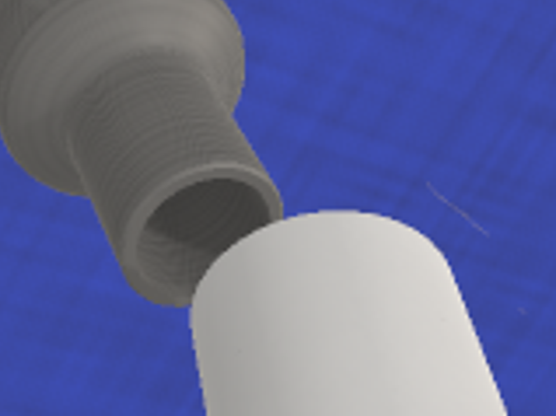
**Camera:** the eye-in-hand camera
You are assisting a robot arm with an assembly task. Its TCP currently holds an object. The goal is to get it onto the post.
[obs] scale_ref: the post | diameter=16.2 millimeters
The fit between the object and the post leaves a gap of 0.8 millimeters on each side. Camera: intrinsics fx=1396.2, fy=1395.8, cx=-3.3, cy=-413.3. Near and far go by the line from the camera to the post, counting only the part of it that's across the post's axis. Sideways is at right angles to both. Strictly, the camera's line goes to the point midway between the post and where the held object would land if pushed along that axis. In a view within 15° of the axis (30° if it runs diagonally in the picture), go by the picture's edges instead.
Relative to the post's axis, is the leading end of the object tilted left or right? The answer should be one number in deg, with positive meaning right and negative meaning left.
14
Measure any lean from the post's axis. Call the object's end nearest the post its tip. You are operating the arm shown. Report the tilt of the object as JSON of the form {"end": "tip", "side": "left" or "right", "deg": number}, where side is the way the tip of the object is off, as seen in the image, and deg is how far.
{"end": "tip", "side": "right", "deg": 14}
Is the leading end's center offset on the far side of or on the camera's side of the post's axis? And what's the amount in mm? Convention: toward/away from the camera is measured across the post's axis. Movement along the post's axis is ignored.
2.5 mm to the camera's side
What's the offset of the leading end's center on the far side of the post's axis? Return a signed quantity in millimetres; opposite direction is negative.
-2.5
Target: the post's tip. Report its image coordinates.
(204, 238)
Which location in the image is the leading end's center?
(321, 305)
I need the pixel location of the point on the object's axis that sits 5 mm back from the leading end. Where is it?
(337, 360)
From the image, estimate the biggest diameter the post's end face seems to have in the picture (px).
176
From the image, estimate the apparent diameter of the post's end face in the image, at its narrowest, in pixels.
128
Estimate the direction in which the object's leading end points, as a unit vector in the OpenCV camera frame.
[-0.04, -0.40, 0.92]
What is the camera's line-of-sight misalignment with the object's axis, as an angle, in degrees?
52
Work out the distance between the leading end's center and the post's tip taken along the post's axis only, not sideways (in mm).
13.9
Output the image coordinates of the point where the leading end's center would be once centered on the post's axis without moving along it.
(269, 362)
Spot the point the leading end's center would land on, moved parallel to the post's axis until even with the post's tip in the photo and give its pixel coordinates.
(250, 186)
